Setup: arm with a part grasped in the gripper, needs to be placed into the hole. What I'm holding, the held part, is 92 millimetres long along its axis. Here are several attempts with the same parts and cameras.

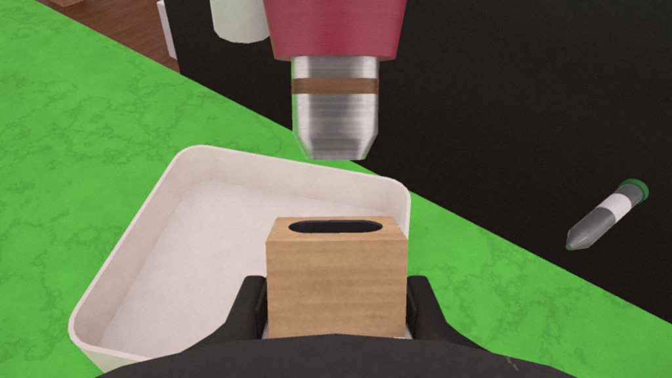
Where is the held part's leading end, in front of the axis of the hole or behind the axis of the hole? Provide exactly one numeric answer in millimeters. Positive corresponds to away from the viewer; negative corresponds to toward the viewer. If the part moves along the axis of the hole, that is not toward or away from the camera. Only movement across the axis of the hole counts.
0.0
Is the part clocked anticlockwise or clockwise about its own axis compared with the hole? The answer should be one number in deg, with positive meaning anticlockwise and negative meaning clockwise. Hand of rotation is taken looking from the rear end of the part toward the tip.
0
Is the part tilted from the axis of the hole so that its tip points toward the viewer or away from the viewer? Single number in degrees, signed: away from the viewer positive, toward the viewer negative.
0
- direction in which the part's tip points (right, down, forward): [0.00, 0.98, 0.18]
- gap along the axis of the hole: 13.0 mm

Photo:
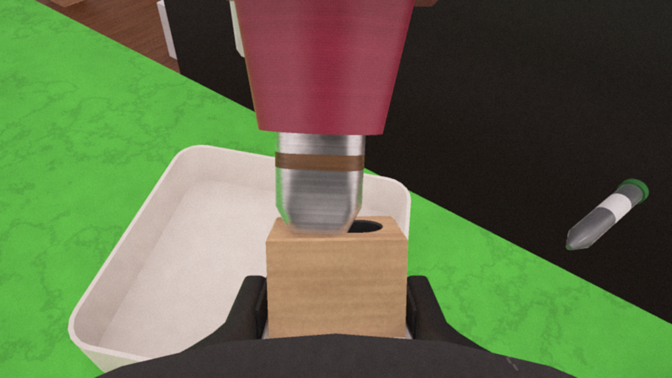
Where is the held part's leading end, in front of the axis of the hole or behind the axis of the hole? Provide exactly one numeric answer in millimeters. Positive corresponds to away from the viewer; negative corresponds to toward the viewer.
-3.8
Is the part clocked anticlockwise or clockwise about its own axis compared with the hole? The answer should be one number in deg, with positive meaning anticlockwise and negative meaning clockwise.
-3
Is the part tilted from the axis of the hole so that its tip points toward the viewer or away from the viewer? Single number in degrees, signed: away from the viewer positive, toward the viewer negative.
2
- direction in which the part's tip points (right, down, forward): [-0.03, 0.98, 0.21]
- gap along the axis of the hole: 0.4 mm

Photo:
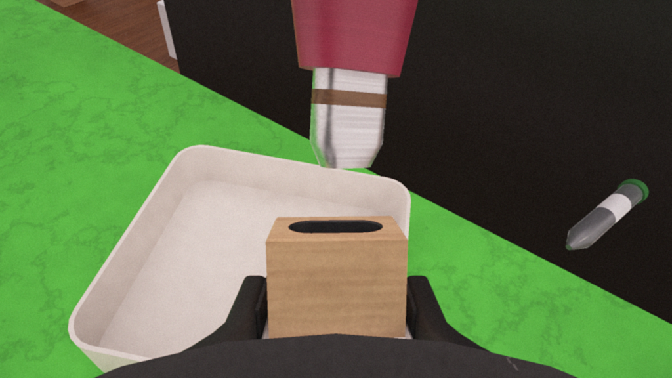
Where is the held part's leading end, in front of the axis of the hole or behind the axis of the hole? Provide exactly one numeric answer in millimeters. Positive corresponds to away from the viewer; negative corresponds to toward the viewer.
4.0
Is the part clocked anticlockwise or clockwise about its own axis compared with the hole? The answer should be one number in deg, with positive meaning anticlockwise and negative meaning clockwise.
31
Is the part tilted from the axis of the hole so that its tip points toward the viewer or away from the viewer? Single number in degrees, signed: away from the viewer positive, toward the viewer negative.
1
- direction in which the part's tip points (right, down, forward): [-0.06, 0.98, 0.19]
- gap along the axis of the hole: 11.0 mm

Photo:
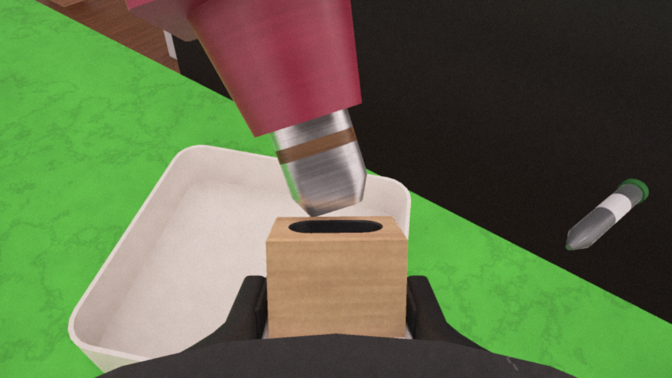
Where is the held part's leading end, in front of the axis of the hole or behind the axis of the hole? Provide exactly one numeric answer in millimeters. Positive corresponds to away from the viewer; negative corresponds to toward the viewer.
3.2
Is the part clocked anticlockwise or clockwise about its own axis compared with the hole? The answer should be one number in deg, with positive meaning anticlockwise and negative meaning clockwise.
0
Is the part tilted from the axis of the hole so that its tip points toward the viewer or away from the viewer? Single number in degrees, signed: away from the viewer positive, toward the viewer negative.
0
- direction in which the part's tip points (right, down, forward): [0.30, 0.94, 0.18]
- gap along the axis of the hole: 2.9 mm

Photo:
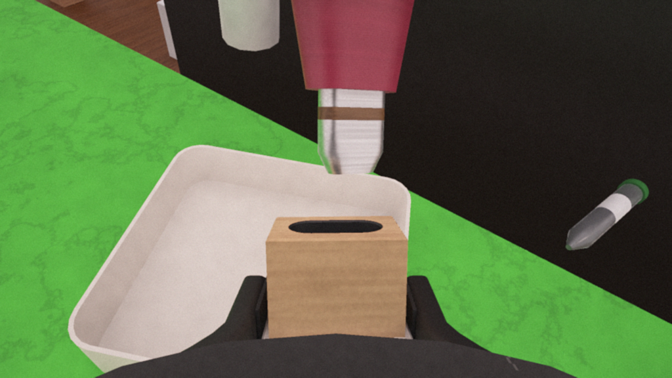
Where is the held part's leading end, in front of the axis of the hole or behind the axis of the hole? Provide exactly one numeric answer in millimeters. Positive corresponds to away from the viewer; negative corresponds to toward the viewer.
15.2
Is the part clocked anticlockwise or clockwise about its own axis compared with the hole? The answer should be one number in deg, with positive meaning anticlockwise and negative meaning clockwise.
26
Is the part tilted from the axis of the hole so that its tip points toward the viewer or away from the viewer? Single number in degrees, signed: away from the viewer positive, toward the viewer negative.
-1
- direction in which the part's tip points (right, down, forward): [-0.02, 0.98, 0.17]
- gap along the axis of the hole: 8.2 mm

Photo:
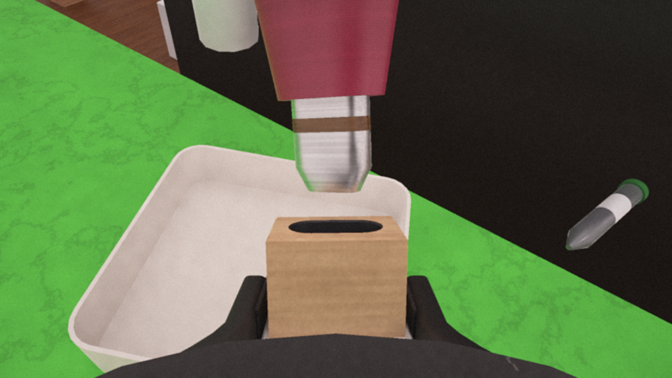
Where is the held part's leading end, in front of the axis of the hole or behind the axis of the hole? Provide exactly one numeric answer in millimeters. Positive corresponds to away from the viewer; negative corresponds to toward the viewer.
3.9
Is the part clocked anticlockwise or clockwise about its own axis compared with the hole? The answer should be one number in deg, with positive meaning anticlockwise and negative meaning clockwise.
-25
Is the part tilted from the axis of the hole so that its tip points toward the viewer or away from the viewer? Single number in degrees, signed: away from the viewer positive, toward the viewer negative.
0
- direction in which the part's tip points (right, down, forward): [0.05, 0.98, 0.19]
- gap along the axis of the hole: 6.3 mm

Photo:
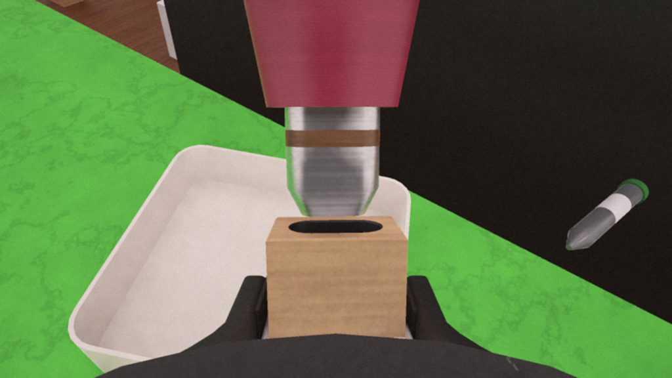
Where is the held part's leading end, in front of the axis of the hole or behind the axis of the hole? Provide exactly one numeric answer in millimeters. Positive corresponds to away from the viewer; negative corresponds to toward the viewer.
-7.5
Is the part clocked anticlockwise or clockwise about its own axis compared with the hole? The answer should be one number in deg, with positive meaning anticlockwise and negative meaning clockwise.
2
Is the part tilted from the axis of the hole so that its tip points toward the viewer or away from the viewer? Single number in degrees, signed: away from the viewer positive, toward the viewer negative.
0
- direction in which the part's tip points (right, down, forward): [0.00, 0.98, 0.18]
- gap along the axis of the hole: 4.4 mm

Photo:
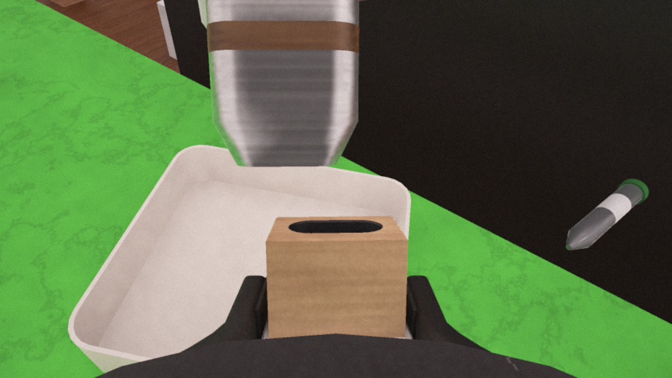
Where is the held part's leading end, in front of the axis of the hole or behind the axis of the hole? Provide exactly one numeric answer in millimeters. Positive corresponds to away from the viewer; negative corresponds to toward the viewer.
-30.8
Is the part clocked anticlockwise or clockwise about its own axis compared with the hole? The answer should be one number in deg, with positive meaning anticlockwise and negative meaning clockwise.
0
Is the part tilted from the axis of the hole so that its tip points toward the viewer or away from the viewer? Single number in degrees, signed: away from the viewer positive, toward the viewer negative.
0
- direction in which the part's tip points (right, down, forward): [0.00, 0.98, 0.18]
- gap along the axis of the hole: 15.8 mm
